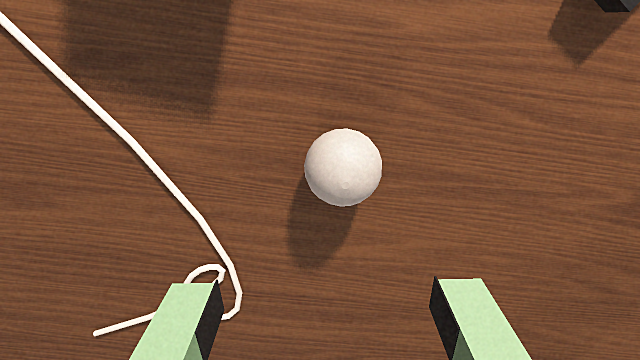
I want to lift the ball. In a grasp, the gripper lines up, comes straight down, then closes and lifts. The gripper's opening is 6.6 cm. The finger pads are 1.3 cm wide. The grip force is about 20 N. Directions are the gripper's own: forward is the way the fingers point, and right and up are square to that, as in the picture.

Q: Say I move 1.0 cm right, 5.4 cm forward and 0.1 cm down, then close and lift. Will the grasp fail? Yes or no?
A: Yes
